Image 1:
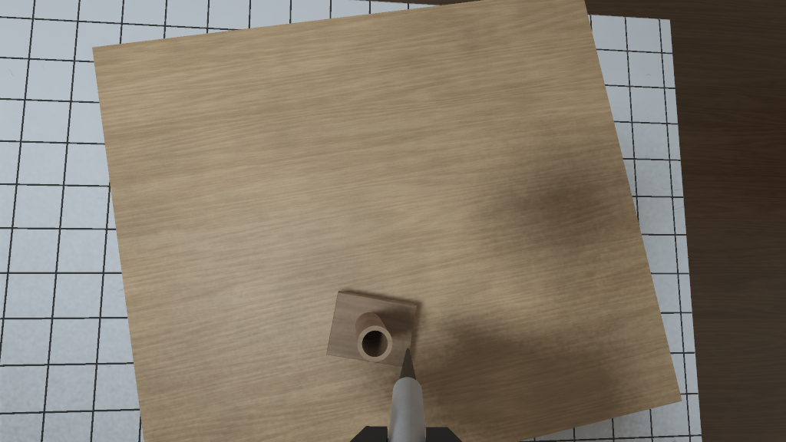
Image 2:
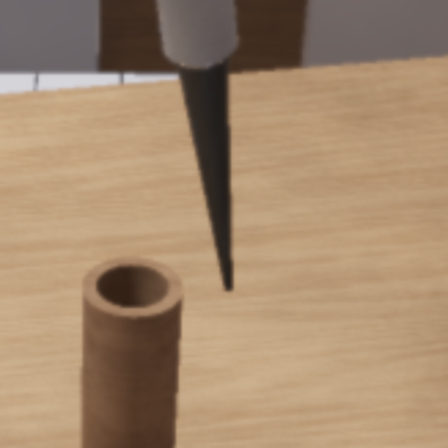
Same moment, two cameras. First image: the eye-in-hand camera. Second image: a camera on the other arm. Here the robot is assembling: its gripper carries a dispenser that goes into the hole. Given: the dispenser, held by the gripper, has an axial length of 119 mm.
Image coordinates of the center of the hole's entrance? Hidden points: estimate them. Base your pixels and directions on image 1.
(374, 343)
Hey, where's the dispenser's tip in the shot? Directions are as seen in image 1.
(407, 349)
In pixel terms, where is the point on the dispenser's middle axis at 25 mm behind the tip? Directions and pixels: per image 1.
(407, 368)
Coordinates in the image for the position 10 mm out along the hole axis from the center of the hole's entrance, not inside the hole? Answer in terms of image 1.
(376, 347)
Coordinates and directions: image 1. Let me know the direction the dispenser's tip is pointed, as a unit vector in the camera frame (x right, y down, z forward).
[0.06, -0.01, 1.00]
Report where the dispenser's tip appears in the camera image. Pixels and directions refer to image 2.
(228, 288)
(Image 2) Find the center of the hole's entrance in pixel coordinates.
(132, 285)
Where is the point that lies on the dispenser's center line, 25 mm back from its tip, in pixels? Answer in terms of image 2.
(214, 168)
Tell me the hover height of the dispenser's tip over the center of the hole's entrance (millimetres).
1.8
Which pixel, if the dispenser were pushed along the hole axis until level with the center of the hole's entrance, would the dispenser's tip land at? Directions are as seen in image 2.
(228, 297)
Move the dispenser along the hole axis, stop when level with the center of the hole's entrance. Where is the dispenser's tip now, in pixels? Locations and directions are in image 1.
(407, 349)
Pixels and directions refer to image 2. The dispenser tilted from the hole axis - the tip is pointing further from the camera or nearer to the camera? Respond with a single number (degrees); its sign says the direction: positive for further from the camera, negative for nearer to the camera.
7
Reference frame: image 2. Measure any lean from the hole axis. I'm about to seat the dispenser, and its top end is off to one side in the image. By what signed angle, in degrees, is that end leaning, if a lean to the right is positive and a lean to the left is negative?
-8°
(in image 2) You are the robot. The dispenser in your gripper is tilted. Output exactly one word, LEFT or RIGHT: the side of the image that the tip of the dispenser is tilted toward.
RIGHT
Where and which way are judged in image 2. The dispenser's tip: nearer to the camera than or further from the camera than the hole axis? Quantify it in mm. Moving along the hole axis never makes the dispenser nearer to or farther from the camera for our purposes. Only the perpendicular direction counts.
1.7 mm nearer
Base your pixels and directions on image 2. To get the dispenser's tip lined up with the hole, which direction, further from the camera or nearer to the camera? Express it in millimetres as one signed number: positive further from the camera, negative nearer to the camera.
1.7
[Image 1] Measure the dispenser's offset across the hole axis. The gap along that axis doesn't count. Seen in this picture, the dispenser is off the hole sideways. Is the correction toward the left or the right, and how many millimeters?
Toward the left, 15.6 mm
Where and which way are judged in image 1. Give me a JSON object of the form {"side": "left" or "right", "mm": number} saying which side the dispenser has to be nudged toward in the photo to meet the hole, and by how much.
{"side": "left", "mm": 15.6}
